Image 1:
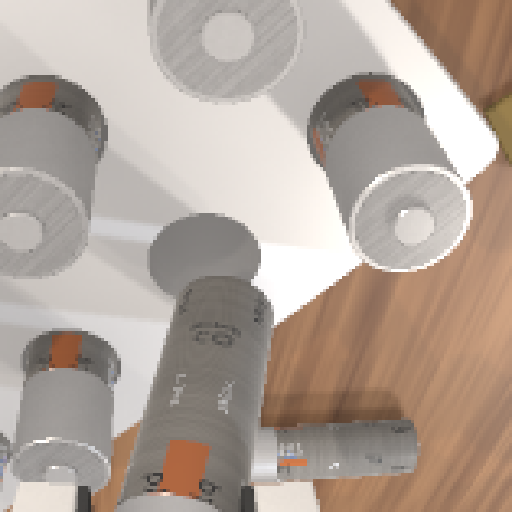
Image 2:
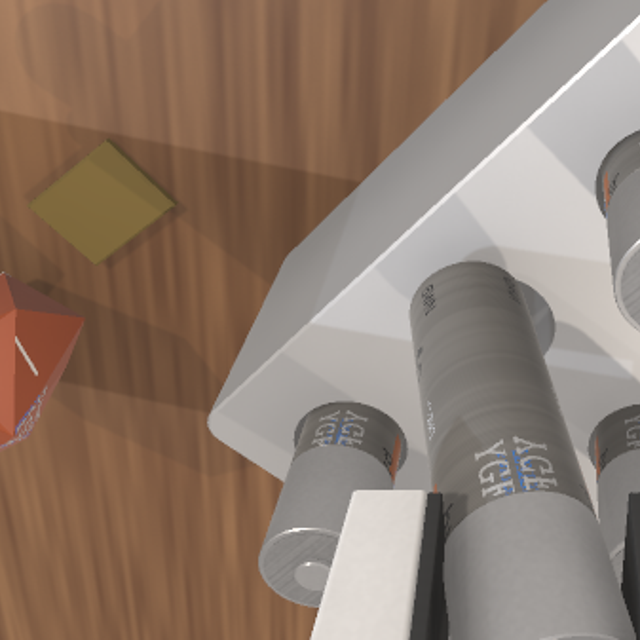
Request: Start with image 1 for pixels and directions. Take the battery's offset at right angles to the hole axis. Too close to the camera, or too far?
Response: Too far.
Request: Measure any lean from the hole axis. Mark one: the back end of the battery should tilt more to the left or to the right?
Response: right
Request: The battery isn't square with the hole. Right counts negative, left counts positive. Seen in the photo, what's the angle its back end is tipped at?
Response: 12°
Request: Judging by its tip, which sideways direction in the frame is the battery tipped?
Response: Right
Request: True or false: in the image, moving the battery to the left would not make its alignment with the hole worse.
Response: True
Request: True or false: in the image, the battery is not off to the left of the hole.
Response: True
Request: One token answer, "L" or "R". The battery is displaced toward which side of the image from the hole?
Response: R
